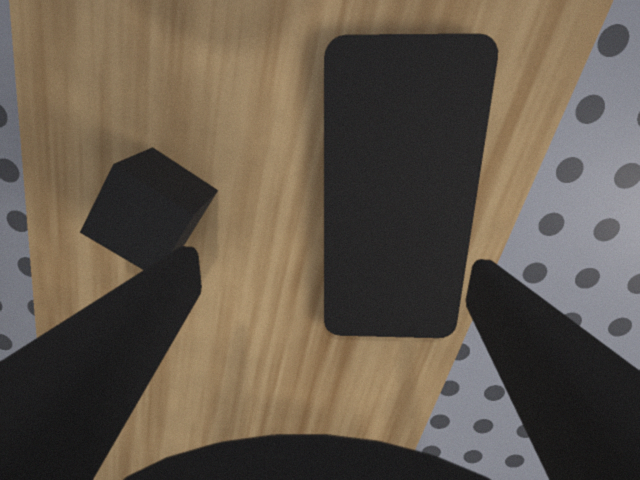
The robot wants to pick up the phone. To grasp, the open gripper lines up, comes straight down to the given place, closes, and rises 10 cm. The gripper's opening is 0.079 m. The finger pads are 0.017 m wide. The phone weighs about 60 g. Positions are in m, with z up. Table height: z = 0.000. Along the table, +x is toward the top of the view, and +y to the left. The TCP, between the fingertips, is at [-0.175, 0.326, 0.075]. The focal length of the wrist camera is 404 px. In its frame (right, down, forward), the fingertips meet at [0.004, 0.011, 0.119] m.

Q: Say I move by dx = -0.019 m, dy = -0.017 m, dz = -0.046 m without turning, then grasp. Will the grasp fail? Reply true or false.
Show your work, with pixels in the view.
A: Open fingertips: [279, 259] and [470, 268]
Their height above the table: 0.028 m
Way in: clear.
Between the pads: nothing. They close 0.020 m short of it.
Answer: true
